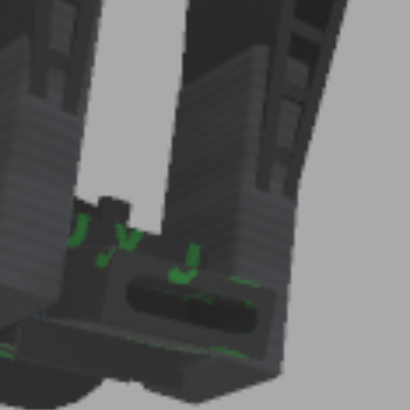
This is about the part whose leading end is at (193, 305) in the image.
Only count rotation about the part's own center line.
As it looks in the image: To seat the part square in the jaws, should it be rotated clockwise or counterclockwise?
clockwise

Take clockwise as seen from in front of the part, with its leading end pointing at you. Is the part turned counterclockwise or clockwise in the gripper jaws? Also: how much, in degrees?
counterclockwise, 5°

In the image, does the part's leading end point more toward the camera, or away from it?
toward

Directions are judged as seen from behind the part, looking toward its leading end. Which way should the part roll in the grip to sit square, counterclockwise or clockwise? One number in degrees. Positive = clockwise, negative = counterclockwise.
-5
